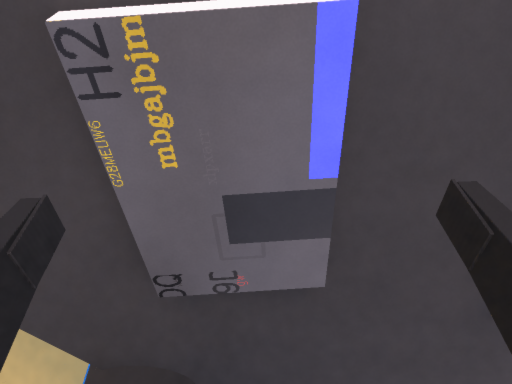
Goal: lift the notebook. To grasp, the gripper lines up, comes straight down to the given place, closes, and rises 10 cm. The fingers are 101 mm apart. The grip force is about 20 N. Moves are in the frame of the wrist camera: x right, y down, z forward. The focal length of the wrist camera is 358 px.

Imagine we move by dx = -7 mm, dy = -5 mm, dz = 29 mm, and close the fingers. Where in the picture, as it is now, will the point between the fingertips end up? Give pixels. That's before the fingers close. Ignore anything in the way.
(232, 186)

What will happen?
The fingers miss it, and close on air.

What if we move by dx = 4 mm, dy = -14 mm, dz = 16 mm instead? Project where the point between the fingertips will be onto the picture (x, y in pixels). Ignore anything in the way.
(266, 158)

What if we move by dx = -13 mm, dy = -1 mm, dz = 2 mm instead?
(202, 200)

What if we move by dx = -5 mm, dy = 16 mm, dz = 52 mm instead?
(241, 240)
